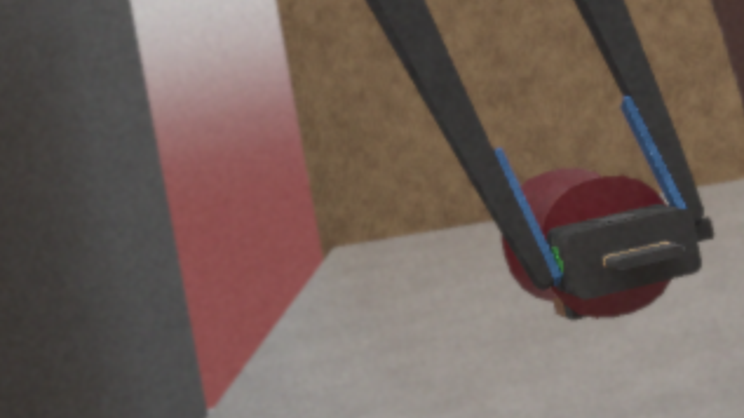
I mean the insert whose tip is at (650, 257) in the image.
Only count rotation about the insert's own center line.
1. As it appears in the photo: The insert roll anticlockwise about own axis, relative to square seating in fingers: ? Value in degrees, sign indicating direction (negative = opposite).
-9

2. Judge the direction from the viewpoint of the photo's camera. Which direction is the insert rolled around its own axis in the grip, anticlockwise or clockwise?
Clockwise

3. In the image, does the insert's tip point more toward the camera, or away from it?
Toward

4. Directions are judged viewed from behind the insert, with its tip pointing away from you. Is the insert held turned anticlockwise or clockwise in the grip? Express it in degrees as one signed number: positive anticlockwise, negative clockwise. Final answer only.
+9

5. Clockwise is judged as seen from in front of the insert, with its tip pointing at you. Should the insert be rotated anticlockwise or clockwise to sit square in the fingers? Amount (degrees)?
Anticlockwise, 9 degrees
